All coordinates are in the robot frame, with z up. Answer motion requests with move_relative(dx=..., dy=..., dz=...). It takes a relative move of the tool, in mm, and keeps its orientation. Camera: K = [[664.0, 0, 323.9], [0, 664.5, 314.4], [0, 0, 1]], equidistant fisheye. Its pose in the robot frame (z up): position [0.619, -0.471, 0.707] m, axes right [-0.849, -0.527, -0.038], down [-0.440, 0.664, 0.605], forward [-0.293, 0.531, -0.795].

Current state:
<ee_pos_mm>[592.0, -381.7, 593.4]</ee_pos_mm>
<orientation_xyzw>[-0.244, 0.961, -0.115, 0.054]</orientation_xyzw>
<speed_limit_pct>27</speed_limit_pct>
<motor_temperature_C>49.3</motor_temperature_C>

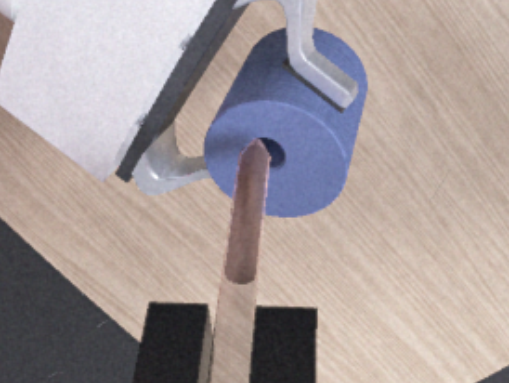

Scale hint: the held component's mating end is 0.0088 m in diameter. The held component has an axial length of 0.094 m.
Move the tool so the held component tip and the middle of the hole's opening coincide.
move_relative(dx=-4.5, dy=4.1, dz=-3.4)
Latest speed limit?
27%
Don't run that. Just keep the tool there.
move_relative(dx=0.0, dy=0.0, dz=0.0)
